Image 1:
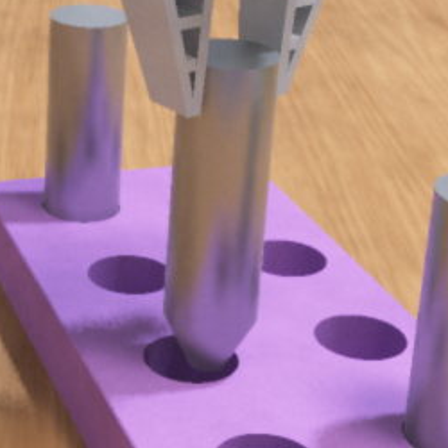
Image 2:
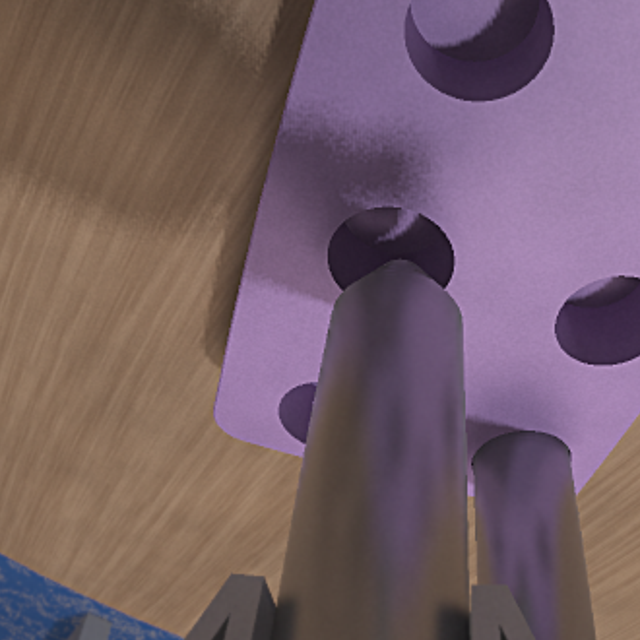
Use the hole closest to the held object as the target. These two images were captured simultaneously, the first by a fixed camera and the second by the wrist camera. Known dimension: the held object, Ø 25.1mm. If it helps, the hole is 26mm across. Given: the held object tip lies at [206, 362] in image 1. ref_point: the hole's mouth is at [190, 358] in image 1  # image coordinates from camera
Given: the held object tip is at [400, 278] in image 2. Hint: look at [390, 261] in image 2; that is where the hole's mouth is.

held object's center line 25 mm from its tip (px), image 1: [212, 278]
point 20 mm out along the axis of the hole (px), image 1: [195, 292]
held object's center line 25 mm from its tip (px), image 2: [393, 361]
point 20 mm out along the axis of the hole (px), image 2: [383, 325]
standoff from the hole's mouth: 0.1 mm
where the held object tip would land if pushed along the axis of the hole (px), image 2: [400, 277]
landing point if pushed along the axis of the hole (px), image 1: [206, 362]
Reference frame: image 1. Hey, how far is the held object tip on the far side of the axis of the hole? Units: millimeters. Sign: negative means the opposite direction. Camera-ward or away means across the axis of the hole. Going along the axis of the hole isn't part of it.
-1.7
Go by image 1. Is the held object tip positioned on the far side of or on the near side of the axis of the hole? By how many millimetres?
1.7 mm to the near side
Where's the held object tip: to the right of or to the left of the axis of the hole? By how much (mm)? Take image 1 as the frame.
4.2 mm right
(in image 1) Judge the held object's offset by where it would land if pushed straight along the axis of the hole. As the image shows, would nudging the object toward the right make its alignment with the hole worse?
Yes
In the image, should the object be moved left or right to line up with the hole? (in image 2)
Left
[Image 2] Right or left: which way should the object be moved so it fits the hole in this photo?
left
